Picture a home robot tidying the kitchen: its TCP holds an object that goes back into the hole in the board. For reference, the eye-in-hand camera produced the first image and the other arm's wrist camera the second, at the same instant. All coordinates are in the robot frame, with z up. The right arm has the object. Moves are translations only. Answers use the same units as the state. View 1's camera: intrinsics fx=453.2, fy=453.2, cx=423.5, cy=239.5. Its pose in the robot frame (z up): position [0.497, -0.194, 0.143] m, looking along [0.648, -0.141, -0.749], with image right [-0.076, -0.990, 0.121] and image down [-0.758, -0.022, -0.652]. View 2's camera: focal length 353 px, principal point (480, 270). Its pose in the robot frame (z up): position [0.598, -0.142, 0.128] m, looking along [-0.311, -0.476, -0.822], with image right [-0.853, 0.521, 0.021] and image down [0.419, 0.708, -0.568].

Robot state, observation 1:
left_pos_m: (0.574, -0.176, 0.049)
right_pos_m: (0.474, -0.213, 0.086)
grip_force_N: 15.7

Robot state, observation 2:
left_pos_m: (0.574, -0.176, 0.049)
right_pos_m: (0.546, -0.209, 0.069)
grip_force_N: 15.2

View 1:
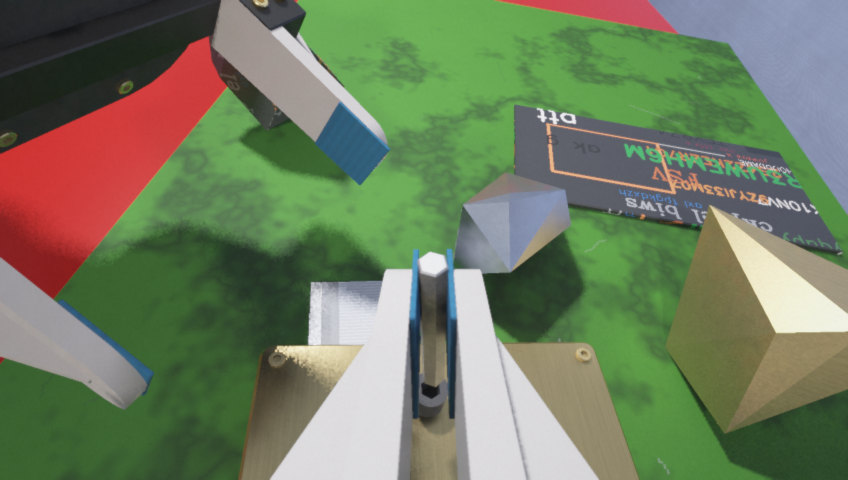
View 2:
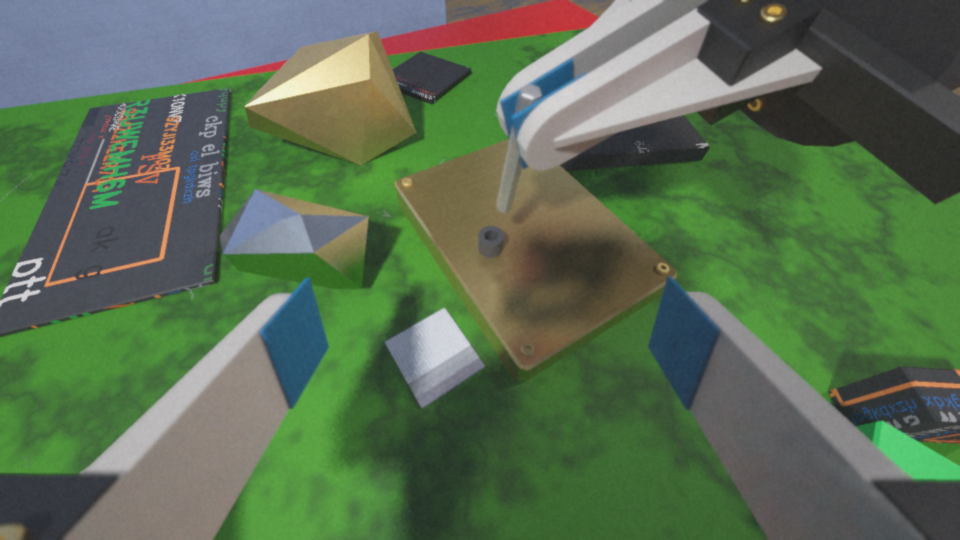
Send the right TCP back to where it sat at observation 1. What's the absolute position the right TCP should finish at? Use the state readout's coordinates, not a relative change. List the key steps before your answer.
Now at (0.546, -0.209, 0.069)
Move by (-0.072, -0.004, 0.017)
x: 0.546 - 0.072 = 0.474
y: -0.209 - 0.004 = -0.213
z: 0.069 + 0.017 = 0.086
Answer: (0.474, -0.213, 0.086)

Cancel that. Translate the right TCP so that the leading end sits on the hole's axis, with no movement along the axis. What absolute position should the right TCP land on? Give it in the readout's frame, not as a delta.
(0.549, -0.211, 0.069)

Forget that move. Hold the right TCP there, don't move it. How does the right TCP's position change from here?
(0.000, 0.000, 0.000)
